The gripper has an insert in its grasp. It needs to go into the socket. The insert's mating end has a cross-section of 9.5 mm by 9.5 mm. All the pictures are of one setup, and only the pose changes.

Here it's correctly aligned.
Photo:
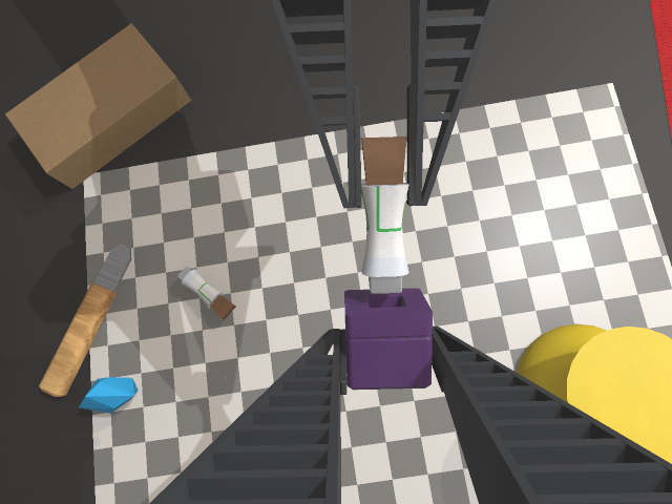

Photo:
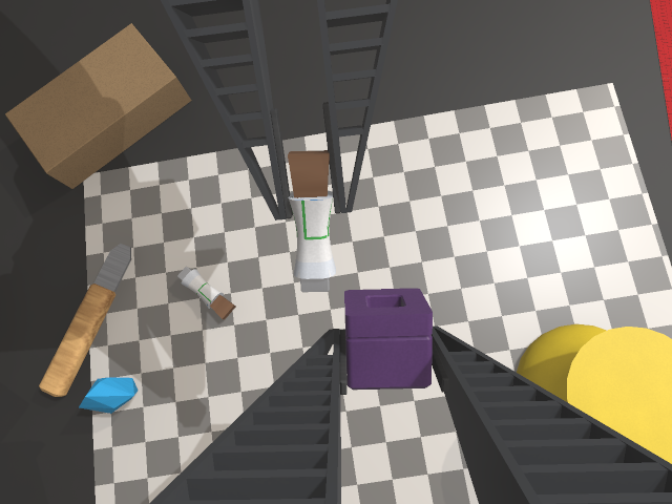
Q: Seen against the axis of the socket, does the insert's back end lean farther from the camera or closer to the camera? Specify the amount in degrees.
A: closer, 10°
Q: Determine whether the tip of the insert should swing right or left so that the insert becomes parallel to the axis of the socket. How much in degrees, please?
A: 0°
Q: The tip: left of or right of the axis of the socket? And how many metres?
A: left, 0.022 m
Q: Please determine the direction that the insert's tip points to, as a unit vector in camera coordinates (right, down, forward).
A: [0.03, 0.92, 0.39]
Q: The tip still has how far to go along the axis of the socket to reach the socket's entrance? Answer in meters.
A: 0.001 m

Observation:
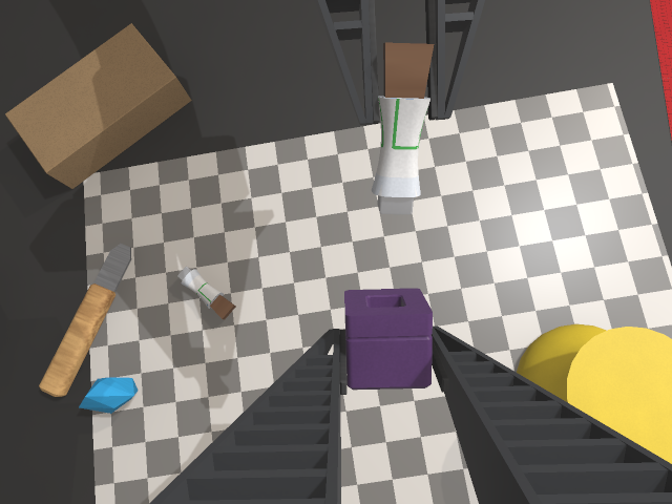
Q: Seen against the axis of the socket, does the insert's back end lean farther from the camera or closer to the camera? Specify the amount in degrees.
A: closer, 9°
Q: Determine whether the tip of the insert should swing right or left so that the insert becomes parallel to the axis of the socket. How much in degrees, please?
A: right, 5°
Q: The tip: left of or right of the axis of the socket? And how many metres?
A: right, 0.003 m
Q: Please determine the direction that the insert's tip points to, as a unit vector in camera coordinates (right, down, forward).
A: [-0.03, 0.92, 0.39]
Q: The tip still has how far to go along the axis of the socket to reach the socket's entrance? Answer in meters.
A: 0.028 m

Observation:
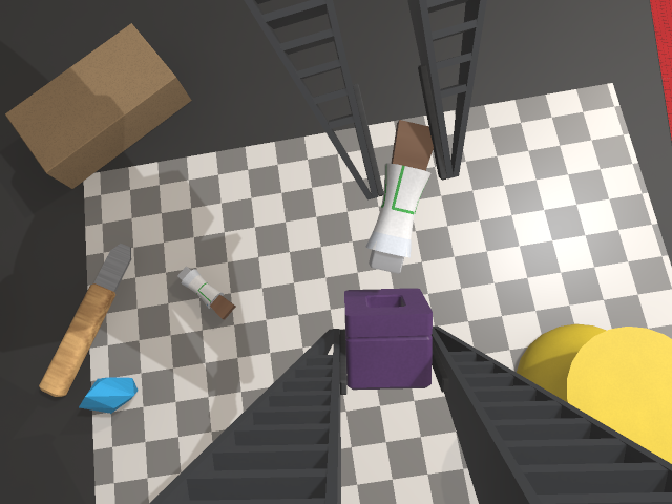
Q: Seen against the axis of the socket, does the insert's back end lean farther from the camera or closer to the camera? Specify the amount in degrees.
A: farther, 9°
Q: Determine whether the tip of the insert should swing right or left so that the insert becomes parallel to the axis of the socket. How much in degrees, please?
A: right, 14°
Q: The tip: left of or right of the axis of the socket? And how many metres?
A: 0.000 m
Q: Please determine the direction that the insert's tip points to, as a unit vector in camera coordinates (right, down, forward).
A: [-0.22, 0.97, 0.11]
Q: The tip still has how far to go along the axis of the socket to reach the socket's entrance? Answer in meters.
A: 0.009 m

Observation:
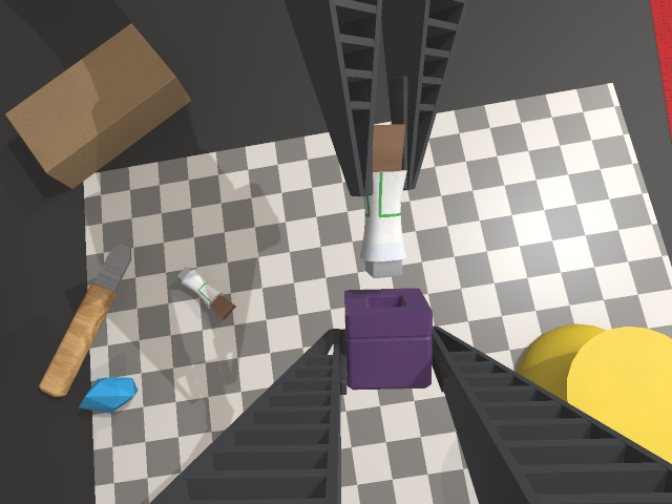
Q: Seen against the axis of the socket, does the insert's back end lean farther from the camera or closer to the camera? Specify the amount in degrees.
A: 0°
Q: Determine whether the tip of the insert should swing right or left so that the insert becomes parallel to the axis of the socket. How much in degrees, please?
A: 0°
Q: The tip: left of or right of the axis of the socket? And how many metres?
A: 0.000 m
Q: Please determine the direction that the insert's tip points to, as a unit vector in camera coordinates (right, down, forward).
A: [0.04, 0.97, 0.24]
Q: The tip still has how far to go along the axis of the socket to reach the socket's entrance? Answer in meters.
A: 0.007 m

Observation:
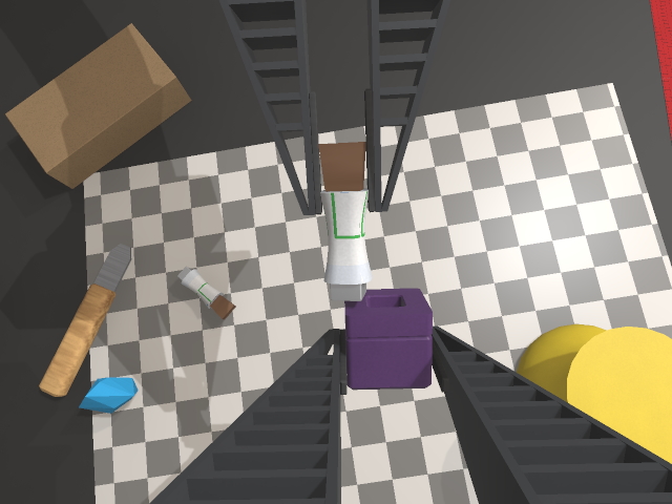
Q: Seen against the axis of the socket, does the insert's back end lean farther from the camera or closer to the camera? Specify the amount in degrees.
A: 0°
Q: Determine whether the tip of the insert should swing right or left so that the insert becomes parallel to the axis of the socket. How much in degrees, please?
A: left, 1°
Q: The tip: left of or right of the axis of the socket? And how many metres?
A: left, 0.011 m
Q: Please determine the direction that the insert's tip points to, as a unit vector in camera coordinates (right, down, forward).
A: [0.05, 0.97, 0.24]
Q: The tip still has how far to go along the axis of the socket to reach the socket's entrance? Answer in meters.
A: 0.003 m
